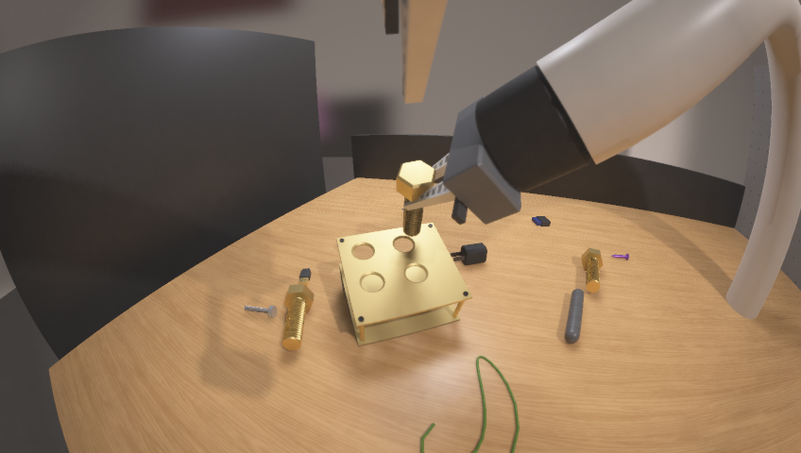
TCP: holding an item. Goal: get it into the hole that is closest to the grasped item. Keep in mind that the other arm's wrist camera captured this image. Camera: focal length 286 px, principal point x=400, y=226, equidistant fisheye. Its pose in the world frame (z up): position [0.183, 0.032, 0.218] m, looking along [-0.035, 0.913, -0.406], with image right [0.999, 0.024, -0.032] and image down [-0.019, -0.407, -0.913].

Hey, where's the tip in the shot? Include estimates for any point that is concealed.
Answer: x=411, y=229
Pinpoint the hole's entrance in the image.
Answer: x=403, y=243
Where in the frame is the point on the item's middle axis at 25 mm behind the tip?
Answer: x=412, y=215
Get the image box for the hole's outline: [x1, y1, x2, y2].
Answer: [394, 236, 413, 251]
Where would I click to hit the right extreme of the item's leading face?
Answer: x=420, y=230
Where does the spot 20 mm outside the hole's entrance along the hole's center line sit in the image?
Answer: x=405, y=230
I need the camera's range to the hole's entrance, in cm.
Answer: 30.7 cm
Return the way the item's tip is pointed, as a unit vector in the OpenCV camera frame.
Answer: [-0.02, 0.58, 0.81]
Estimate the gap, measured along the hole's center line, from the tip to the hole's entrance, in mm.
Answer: 11.2
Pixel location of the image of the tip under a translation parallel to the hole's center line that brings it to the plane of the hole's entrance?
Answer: x=410, y=236
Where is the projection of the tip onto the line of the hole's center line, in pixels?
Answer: x=404, y=236
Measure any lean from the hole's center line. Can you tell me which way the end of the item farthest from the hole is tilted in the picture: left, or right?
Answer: Left
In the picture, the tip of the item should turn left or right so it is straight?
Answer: left
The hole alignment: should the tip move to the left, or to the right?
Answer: left
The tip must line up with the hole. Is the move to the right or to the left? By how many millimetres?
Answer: 6.0 mm left
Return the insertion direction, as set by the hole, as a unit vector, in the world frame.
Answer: [-0.12, 0.35, -0.93]
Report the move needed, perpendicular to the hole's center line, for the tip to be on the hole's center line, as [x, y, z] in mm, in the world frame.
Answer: [-7.3, -10.6, -3.1]
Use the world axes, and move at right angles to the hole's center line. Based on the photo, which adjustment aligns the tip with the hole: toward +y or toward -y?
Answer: -y
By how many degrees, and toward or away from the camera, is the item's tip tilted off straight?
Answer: 10 degrees, away from the camera.
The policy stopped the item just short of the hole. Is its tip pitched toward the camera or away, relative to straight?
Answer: Its tip is pitched away from the camera.
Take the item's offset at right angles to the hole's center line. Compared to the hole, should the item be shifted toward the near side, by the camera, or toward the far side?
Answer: Toward the near side, 11.8 mm.
